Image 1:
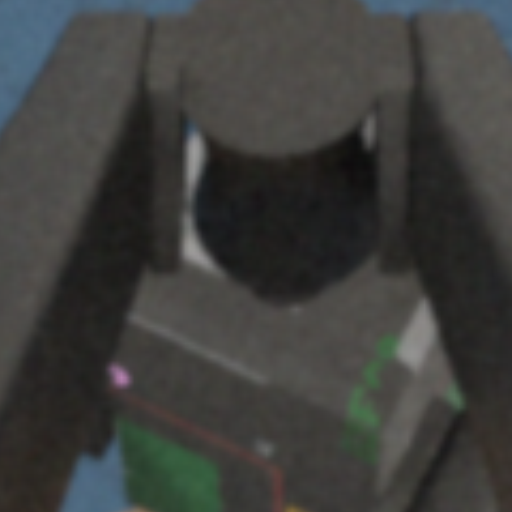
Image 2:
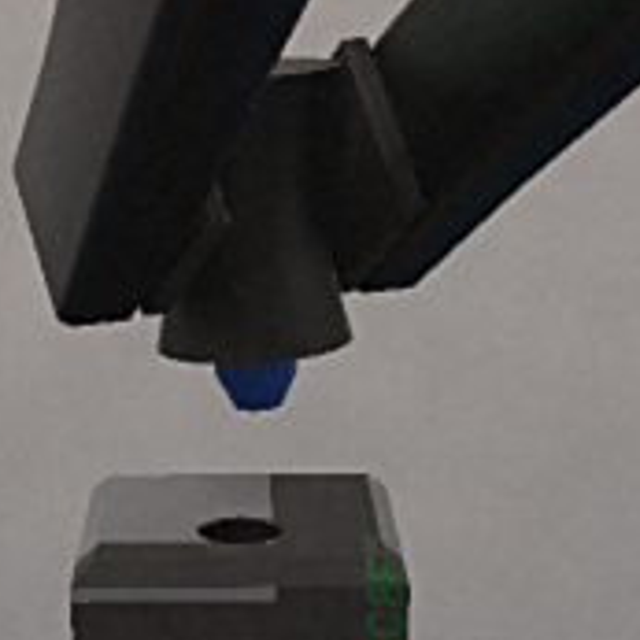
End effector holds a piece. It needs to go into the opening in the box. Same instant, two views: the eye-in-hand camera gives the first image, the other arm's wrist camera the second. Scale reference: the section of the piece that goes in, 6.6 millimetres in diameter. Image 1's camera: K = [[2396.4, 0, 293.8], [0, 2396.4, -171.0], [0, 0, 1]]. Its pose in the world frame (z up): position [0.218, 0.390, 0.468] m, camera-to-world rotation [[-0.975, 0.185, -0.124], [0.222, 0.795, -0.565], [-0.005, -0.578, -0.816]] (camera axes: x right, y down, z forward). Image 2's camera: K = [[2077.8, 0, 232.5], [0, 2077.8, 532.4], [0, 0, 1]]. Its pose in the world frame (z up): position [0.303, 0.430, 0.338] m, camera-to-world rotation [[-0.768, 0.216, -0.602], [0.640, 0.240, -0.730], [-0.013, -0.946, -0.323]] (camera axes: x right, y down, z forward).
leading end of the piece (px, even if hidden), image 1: [292, 235]
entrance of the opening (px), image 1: [286, 268]
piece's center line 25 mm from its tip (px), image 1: [277, 68]
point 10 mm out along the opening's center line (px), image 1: [286, 213]
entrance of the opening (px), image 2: [240, 530]
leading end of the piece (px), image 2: [258, 405]
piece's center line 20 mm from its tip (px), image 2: [243, 151]
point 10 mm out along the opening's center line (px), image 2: [239, 411]
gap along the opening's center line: 11.0 mm
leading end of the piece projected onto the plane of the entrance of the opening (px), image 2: [259, 537]
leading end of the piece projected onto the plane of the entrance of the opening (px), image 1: [291, 295]
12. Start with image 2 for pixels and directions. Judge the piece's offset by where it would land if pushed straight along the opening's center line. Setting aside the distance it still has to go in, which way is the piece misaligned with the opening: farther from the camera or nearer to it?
Nearer
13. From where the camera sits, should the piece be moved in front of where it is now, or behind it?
behind
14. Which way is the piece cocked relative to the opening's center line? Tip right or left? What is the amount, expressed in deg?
right, 3°
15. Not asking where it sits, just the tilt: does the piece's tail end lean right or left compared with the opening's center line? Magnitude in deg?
left, 3°
